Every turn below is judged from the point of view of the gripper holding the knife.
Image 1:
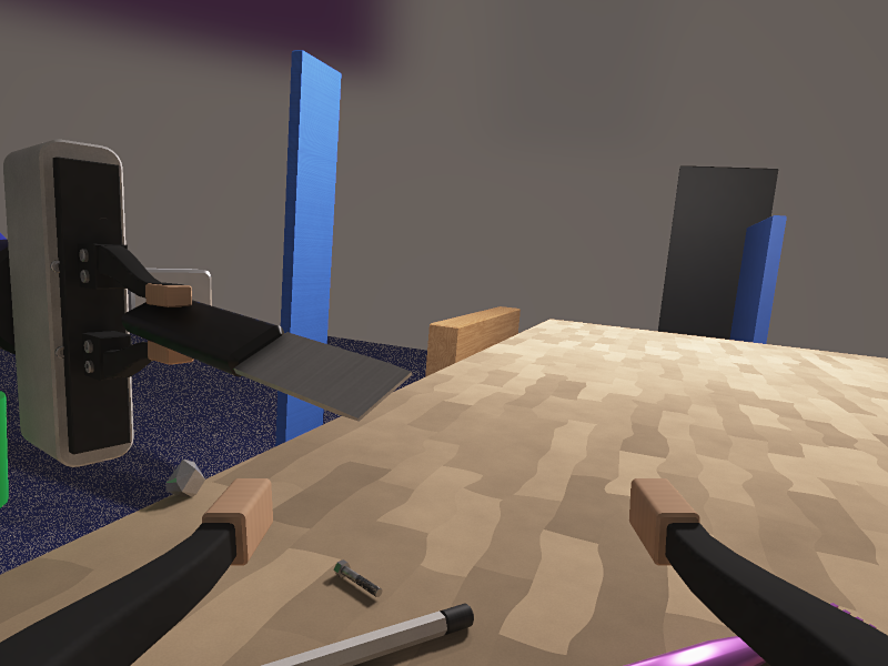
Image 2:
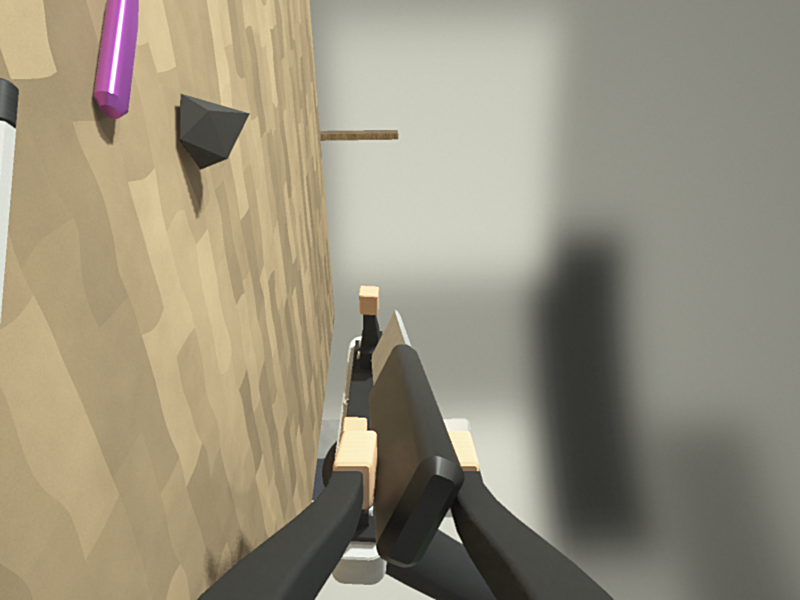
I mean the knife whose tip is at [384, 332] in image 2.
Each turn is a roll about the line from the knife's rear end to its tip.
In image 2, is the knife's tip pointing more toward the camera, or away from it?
away
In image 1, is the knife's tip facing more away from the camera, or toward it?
toward
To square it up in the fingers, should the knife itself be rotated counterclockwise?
yes
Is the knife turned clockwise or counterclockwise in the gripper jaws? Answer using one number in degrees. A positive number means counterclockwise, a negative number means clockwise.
-27.1
